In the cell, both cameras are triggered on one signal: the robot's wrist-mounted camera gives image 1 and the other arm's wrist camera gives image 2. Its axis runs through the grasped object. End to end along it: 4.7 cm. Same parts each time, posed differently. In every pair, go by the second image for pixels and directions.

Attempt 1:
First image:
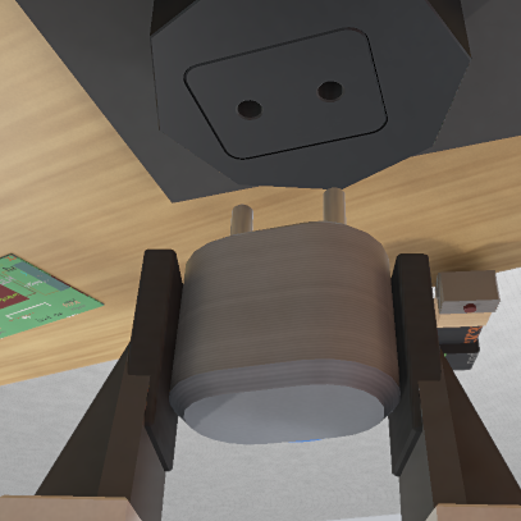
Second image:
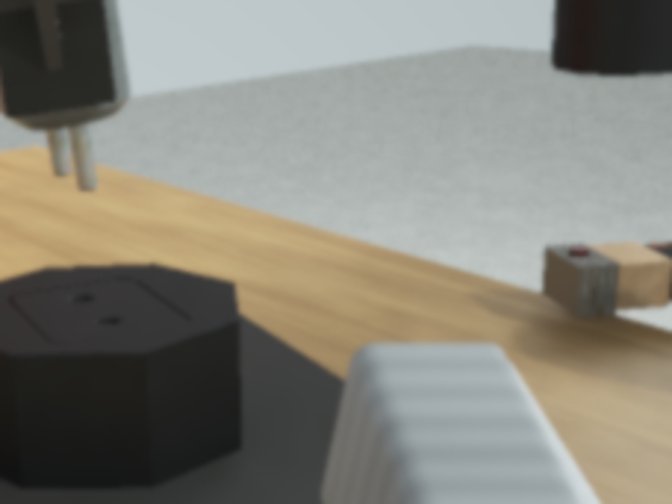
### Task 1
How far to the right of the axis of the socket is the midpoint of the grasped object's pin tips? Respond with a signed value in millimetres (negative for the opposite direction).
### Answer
-2.8
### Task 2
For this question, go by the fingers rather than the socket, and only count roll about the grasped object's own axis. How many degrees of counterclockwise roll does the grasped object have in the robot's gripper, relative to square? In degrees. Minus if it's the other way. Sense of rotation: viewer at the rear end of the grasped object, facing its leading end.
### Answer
16.6

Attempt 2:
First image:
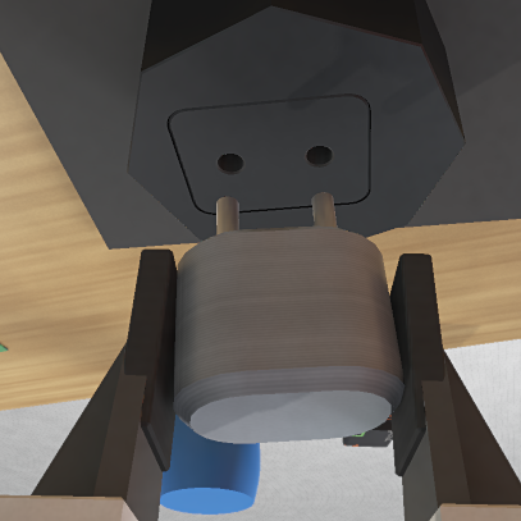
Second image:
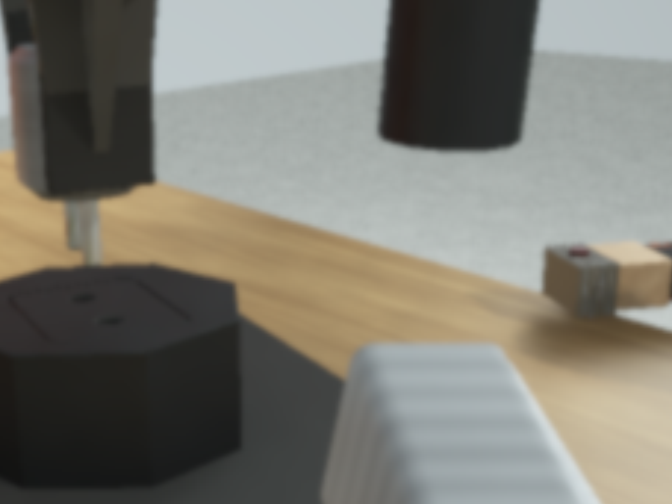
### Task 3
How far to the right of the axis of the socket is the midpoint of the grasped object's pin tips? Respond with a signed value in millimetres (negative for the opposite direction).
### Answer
-1.9
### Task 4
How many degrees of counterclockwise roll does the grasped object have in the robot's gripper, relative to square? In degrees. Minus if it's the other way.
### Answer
0.0

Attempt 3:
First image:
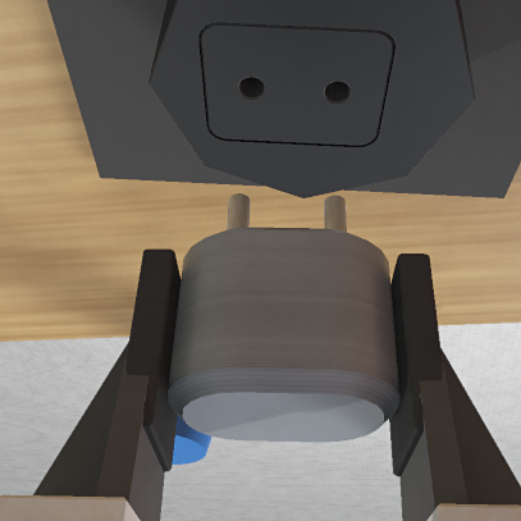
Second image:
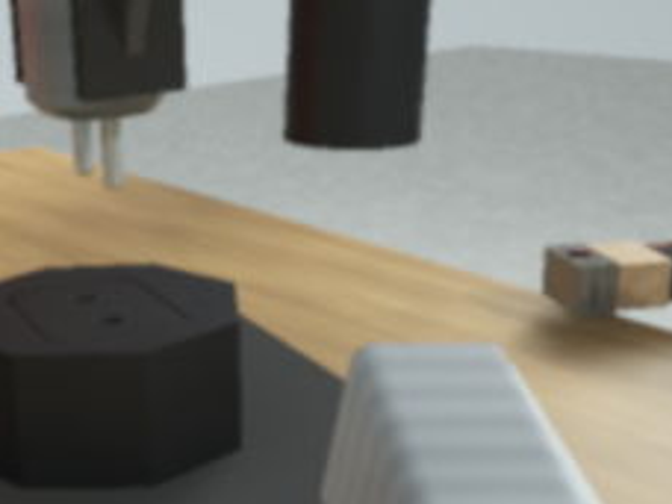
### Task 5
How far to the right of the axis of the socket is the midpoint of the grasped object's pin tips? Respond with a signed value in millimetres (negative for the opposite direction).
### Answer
2.3
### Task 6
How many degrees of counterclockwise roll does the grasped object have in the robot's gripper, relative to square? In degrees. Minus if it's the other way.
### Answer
0.0

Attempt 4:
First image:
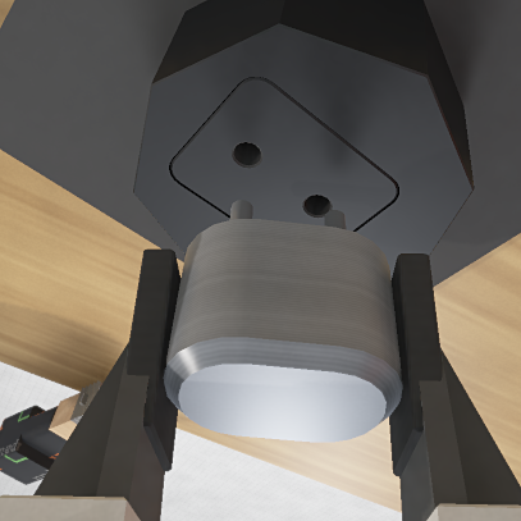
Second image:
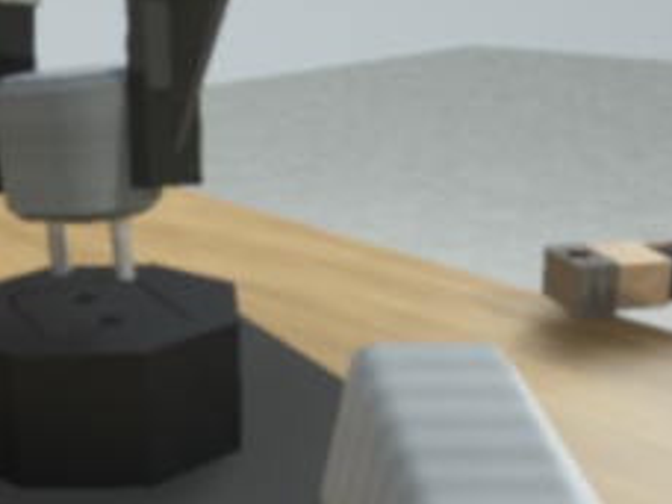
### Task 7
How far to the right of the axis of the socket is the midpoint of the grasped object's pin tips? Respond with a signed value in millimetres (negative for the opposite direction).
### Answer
-0.2
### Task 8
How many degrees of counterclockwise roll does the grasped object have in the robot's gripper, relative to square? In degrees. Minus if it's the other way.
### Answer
-6.2

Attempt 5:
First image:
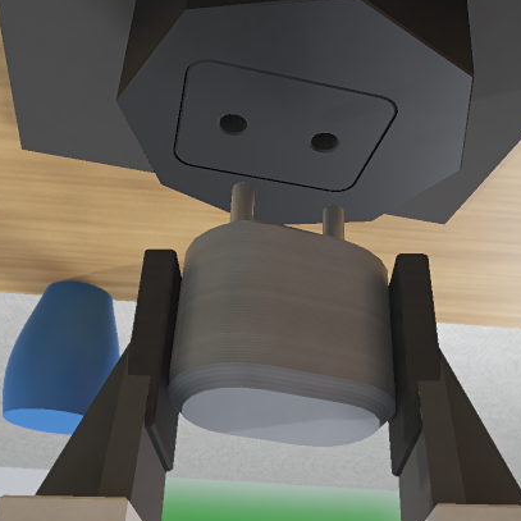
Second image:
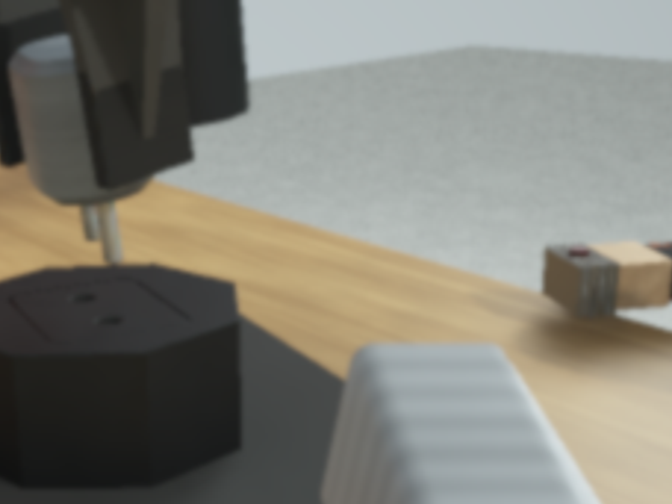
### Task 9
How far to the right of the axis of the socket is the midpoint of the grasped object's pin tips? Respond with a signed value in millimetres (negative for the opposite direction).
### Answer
2.6
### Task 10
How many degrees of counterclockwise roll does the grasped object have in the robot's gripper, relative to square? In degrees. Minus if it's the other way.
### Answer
-18.9
